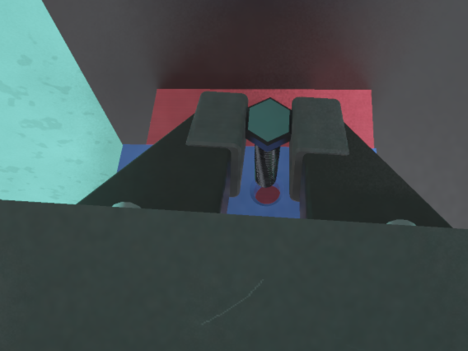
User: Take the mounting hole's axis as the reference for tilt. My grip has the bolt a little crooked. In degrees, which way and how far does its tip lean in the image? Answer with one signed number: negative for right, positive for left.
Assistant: 4°

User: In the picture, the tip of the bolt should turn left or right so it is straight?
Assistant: right

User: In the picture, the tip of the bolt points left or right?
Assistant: left

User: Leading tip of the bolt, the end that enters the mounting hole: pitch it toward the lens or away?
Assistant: Toward the lens
